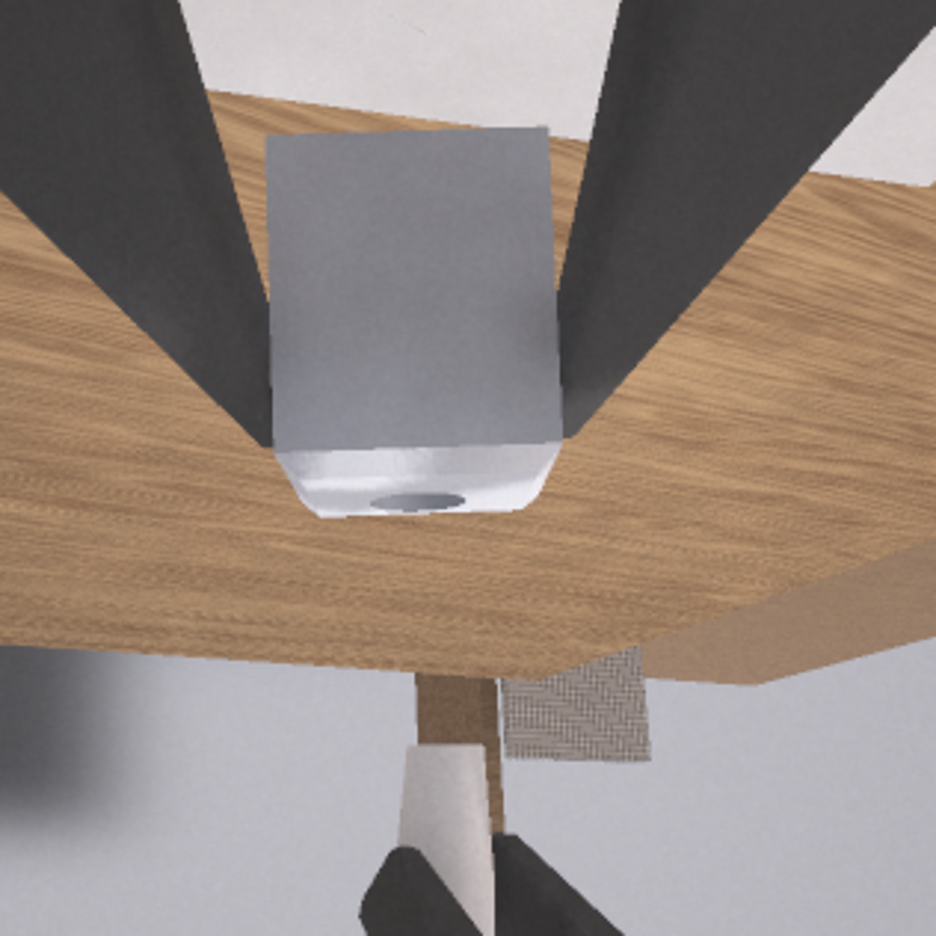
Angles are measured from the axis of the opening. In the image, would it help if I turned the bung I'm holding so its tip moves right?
No
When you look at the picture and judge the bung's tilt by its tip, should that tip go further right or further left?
The tip should go further left.
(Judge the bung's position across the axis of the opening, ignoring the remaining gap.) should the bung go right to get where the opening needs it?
no
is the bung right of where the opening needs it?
yes
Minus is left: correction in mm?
-2.1 mm
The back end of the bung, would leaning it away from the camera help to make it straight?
Yes
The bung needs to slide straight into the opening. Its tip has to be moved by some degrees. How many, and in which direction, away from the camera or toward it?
3.3 degrees, toward the camera.
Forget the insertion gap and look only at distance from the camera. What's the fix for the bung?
Move it away from the camera.
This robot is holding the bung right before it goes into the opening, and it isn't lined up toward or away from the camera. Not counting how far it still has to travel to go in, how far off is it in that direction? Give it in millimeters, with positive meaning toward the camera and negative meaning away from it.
+5.7 mm
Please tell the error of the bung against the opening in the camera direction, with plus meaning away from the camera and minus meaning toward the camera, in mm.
-5.7 mm
